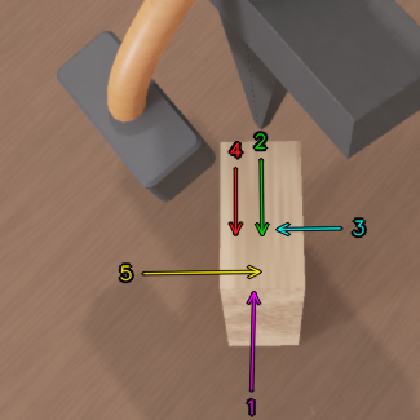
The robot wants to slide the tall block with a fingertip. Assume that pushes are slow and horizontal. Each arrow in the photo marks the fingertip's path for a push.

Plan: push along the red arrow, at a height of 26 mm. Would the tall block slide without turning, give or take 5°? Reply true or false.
false

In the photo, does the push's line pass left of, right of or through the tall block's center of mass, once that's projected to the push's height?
Left of it

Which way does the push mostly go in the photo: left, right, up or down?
down

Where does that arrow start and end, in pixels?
From (235, 168) to (235, 233)
